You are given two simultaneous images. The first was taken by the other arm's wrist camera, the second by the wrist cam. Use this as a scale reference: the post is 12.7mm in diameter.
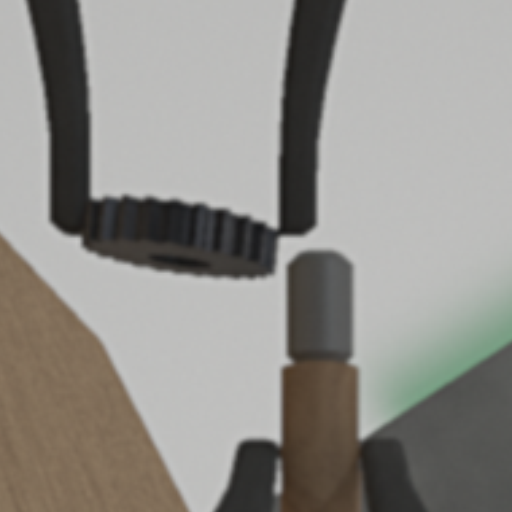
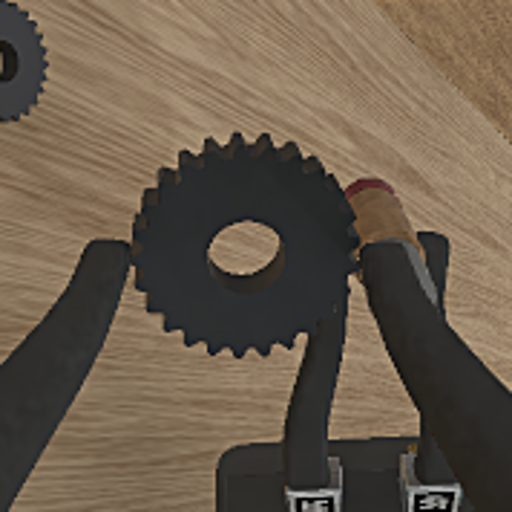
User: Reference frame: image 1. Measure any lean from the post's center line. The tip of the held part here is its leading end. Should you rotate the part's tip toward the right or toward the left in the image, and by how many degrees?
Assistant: Toward the right, 6°

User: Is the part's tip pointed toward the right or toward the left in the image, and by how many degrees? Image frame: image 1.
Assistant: Toward the left, 6°

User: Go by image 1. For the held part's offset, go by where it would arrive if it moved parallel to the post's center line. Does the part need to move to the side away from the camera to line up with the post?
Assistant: No

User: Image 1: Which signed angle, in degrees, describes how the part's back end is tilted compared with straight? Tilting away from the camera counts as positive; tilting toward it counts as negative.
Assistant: -6°

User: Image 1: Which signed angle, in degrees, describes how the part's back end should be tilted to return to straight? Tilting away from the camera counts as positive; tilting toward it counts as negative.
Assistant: +6°

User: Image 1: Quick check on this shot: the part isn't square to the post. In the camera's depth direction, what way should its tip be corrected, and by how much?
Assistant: Toward the camera, 6°

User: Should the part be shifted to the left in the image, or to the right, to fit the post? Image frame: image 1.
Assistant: It should be shifted to the right.

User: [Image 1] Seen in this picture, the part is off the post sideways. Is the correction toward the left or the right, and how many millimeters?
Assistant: Toward the right, 26.6 mm
